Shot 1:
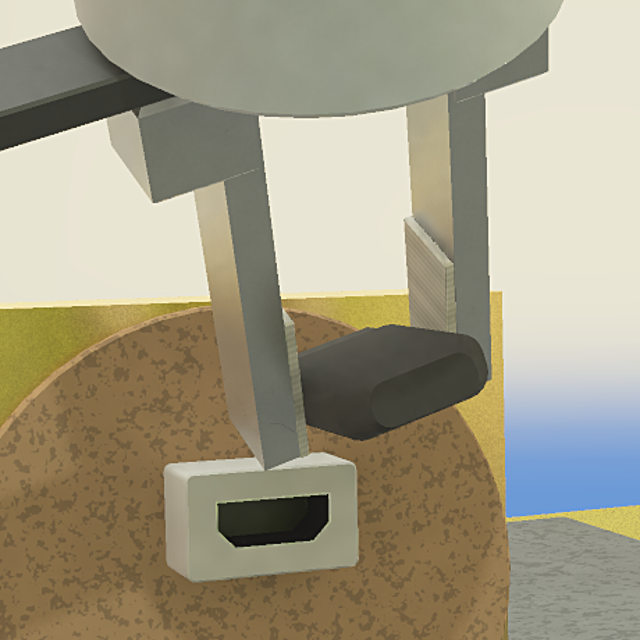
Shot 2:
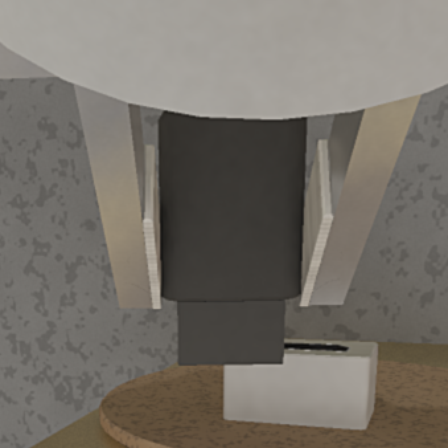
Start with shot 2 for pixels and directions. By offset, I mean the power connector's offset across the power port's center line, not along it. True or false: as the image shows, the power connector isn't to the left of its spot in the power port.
False

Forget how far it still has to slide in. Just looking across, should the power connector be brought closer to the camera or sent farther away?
farther away
